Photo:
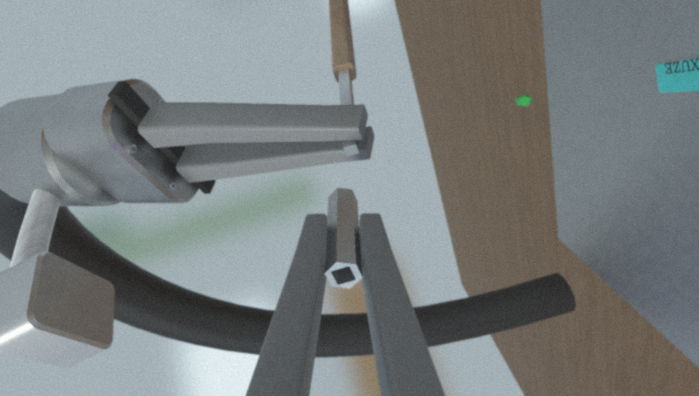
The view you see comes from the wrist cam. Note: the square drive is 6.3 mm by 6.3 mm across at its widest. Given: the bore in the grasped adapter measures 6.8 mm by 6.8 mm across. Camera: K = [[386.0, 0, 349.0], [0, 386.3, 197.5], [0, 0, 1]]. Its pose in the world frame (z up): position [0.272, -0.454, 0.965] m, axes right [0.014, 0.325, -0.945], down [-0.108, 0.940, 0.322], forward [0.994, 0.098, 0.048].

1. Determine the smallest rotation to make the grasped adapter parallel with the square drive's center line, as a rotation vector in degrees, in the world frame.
[0, 4, -20]
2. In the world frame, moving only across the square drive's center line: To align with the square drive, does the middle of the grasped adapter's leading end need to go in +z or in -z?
-z
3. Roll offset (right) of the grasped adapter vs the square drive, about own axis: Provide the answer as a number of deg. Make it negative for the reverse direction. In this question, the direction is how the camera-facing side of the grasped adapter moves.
-3.8
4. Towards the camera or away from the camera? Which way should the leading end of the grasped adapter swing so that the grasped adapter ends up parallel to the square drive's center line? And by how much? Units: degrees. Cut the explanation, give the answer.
towards, 20.2°
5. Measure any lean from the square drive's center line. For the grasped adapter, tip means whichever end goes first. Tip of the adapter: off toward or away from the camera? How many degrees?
Away, 20.2°
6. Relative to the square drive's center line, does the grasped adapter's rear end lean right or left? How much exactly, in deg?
left, 1.2°
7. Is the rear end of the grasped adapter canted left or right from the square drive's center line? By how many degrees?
left, 1.2°
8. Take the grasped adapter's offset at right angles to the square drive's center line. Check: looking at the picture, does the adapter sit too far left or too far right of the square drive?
Too far left
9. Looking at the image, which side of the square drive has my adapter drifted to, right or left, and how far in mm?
Left, 5.4 mm
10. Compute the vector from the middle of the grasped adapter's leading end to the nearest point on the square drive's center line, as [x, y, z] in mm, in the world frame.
[-0.8, 0.6, -5.4]
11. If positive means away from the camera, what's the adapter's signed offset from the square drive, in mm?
+1.2 mm
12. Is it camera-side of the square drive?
No.
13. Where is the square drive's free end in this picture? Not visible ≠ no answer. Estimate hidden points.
(351, 150)
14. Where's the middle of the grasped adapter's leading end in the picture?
(342, 198)
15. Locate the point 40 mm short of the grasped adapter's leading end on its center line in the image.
(343, 261)
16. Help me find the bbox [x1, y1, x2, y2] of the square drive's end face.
[343, 144, 359, 156]
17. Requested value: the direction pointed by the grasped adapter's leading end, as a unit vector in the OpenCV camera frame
[-0.02, -0.54, 0.84]
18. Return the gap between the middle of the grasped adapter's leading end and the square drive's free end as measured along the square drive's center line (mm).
27.7 mm
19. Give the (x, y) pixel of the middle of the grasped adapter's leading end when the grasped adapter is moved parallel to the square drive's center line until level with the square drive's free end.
(340, 152)
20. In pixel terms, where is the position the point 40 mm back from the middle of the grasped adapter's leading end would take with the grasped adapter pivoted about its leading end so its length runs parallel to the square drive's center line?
(348, 283)
